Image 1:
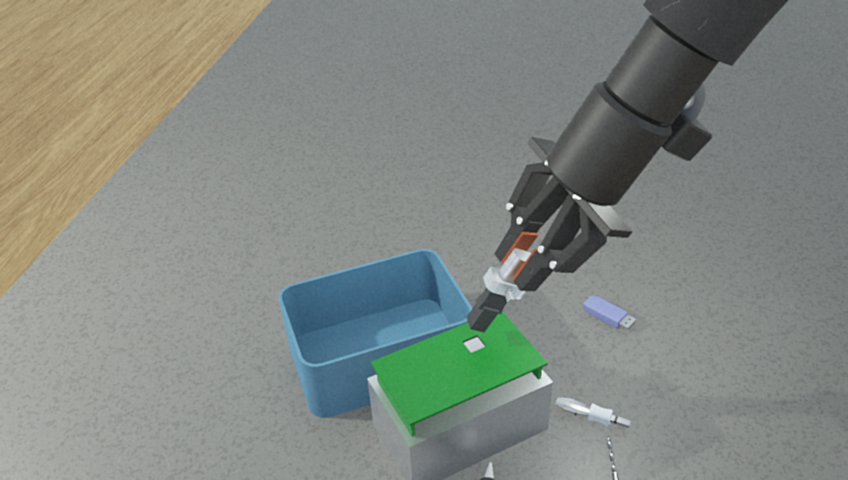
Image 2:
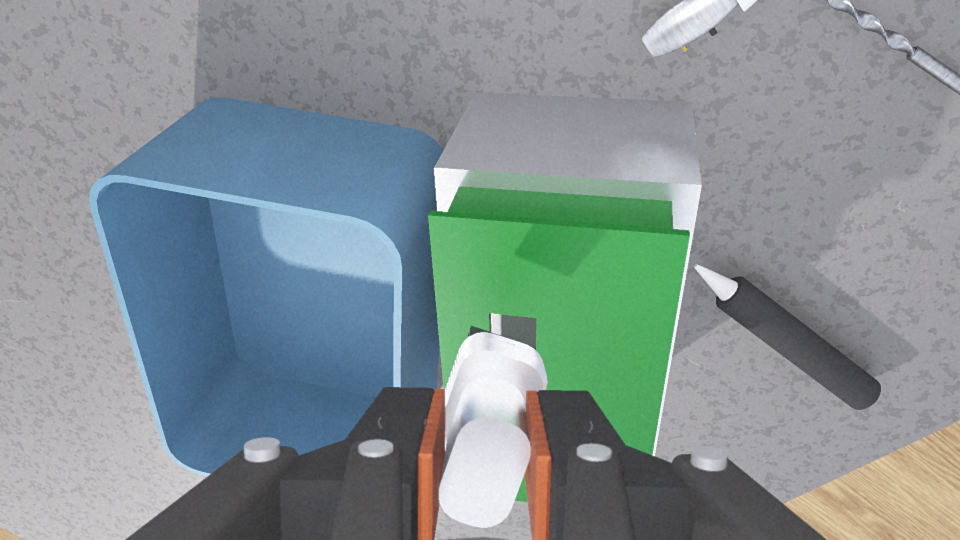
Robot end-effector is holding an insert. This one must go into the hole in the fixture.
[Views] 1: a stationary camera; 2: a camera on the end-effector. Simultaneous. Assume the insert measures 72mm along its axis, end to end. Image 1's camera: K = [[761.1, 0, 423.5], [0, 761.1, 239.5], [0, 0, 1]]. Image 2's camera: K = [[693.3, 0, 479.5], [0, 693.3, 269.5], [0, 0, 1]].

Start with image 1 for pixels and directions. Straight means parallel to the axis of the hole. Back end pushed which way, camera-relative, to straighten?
Toward the camera.
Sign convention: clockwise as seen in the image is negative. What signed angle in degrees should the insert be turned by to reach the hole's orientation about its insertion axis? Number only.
18
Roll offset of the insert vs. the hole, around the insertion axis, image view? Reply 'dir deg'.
cw 18
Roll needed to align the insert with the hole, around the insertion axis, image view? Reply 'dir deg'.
ccw 18
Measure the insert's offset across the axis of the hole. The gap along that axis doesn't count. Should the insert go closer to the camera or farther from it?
Closer
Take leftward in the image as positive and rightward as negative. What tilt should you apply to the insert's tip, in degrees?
-29°
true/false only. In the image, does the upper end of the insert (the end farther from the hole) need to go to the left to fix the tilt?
true
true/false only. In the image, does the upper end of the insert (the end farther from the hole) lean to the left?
false
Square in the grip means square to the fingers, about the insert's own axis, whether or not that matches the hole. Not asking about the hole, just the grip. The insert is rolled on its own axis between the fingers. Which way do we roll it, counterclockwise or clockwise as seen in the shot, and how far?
Counterclockwise, 18°
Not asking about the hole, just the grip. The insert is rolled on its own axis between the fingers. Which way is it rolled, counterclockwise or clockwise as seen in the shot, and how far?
Clockwise, 18°
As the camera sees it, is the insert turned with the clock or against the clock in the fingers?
with
